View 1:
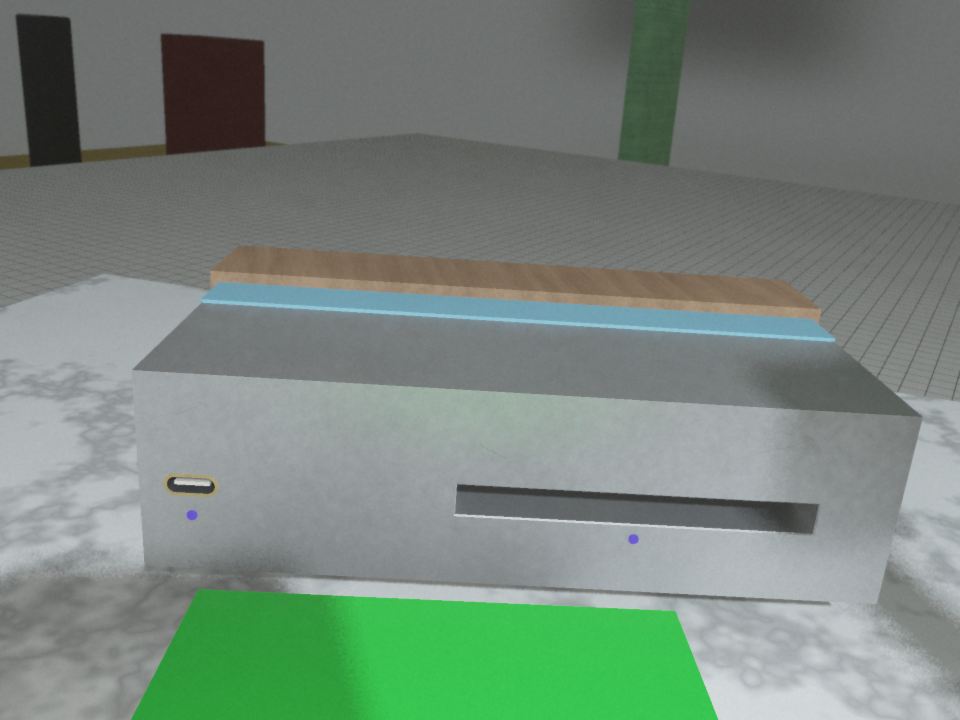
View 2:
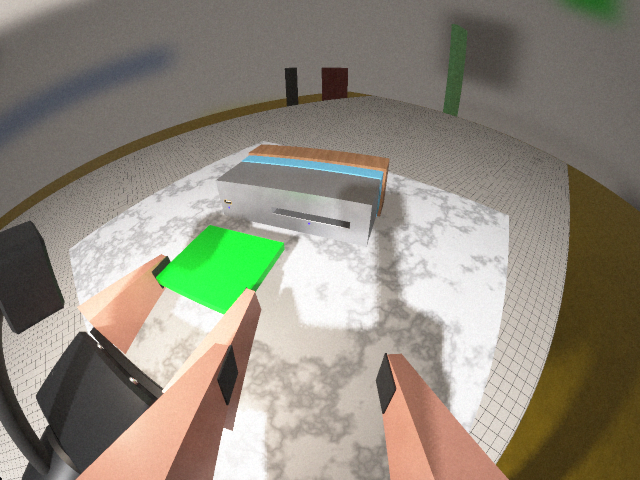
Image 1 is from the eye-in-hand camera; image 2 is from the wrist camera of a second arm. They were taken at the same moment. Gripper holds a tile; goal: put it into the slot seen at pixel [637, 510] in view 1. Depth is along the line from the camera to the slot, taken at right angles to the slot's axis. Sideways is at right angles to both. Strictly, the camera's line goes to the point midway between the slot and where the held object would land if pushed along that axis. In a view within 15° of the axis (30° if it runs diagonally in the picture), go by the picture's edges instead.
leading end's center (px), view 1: (438, 617)
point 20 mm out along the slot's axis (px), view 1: (656, 566)
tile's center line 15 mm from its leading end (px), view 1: (435, 682)
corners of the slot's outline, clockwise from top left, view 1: (456, 484), (819, 505), (813, 534), (455, 514)
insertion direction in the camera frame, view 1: [-0.01, -0.33, 0.94]
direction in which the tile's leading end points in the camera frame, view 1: [-0.02, -0.30, 0.95]
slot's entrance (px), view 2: (308, 217)
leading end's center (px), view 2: (244, 236)
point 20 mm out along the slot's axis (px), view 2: (299, 231)
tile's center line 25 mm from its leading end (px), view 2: (225, 256)
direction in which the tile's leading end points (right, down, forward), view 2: [0.32, -0.57, 0.76]
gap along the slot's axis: 42.0 mm
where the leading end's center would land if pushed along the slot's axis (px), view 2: (270, 207)
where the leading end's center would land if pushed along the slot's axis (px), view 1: (447, 485)
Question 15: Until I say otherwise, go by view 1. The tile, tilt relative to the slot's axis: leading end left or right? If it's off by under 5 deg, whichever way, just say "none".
none
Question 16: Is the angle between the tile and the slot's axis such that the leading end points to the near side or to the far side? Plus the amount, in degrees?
far side, 2.0 deg
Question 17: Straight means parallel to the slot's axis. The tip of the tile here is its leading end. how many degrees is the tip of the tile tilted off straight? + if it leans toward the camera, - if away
-2.0°
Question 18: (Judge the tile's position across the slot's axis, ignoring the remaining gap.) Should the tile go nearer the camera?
No
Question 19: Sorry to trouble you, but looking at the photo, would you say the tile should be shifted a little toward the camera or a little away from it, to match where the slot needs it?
away
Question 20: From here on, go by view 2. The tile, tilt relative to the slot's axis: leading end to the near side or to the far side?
far side
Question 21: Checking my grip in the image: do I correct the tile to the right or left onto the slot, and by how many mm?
Right, 31.7 mm
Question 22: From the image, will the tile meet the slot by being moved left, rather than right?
No
